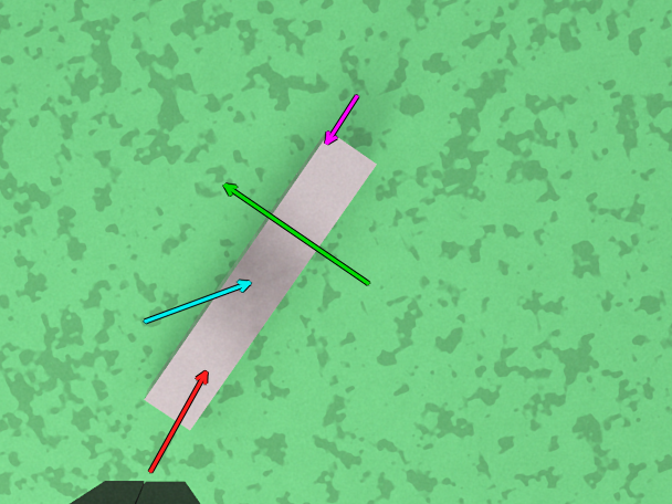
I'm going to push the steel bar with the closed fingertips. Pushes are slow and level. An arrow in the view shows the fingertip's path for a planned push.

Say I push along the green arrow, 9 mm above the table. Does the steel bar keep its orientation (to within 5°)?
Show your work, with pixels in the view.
The push goes from (368, 283) to (225, 185).
In the view, it goes mostly left.
The center of mass is at (257, 281).
The push's line passes above the center of mass.
Pushing left, above the center of mass, turns it counterclockwise.
Answer: No
